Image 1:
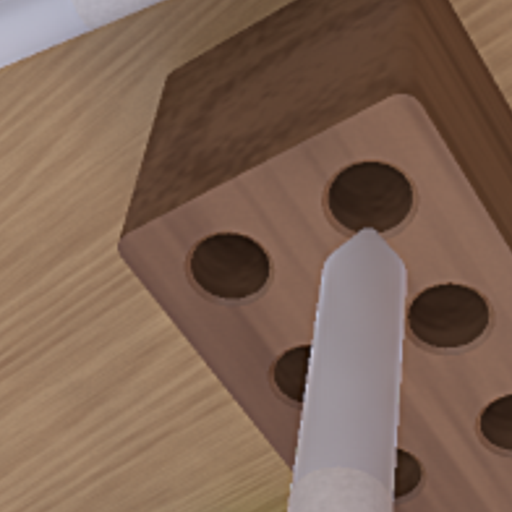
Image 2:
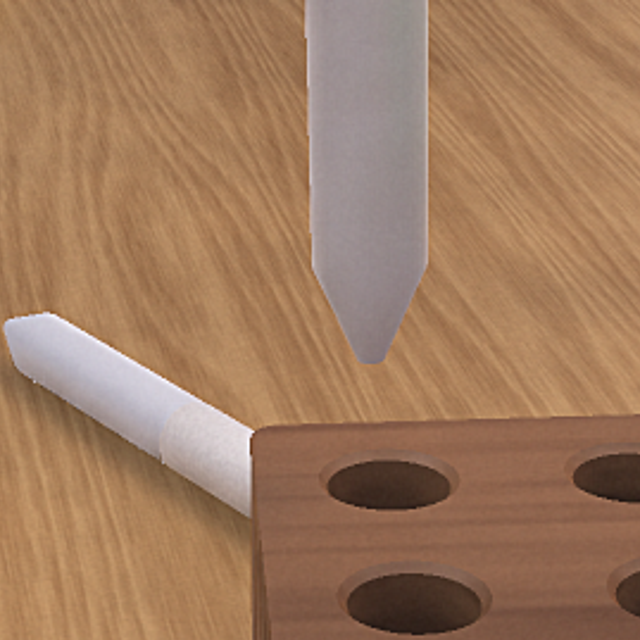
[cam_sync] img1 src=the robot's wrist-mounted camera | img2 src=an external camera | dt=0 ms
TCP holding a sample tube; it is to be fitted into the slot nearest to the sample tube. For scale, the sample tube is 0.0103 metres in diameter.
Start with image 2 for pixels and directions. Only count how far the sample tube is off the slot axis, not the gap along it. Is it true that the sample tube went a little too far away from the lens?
Yes
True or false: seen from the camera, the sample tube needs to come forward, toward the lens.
True
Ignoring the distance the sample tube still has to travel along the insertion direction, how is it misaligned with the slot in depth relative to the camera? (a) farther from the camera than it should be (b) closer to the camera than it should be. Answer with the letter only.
a
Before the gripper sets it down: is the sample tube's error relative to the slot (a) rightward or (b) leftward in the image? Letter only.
b
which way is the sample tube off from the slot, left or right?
left
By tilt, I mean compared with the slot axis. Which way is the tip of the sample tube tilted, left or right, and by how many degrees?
Right, 1.5 degrees
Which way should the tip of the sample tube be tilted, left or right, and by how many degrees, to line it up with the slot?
Left, 1.5 degrees
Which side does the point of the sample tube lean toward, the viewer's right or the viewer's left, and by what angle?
The viewer's right, 1.5°
